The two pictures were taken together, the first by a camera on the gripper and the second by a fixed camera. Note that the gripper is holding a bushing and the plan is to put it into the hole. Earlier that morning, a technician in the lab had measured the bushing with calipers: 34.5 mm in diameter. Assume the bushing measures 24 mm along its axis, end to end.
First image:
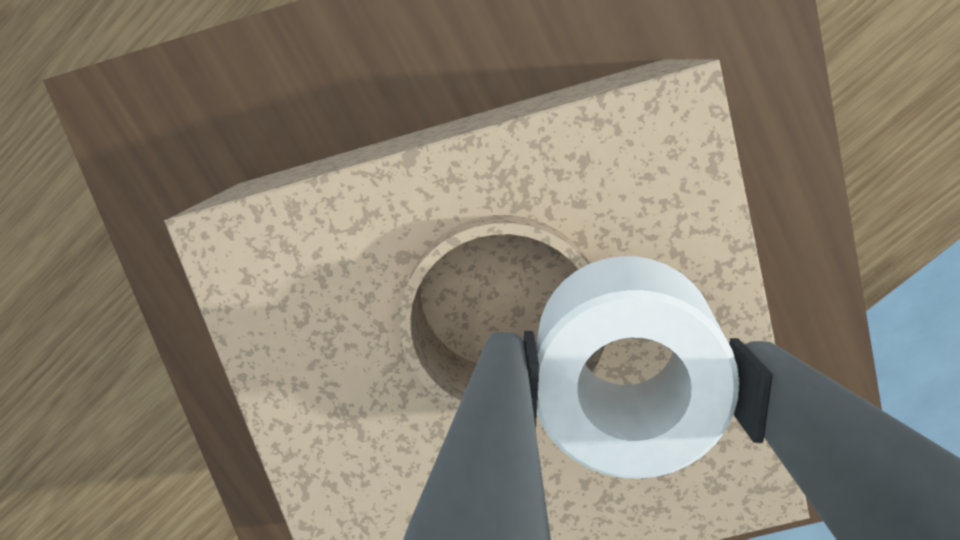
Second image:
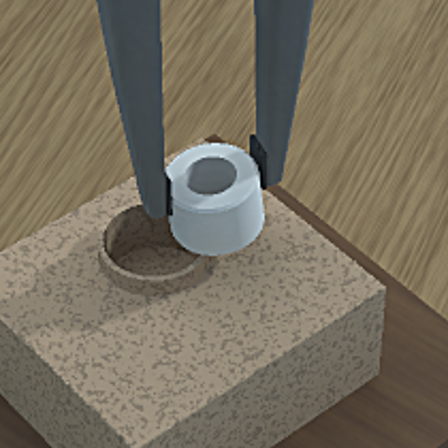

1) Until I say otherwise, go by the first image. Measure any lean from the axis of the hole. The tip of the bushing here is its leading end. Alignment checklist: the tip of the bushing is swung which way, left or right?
right
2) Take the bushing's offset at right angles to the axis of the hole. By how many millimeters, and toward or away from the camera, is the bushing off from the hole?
8.9 mm away from the camera.
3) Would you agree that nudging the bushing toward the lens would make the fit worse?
No
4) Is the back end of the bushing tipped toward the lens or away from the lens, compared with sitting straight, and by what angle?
Toward the lens, 2°
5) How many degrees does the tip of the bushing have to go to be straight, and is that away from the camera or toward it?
2°, toward the camera
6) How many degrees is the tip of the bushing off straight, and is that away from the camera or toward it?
2°, away from the camera
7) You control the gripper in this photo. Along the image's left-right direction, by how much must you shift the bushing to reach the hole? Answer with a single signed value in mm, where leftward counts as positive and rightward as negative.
+22.5 mm
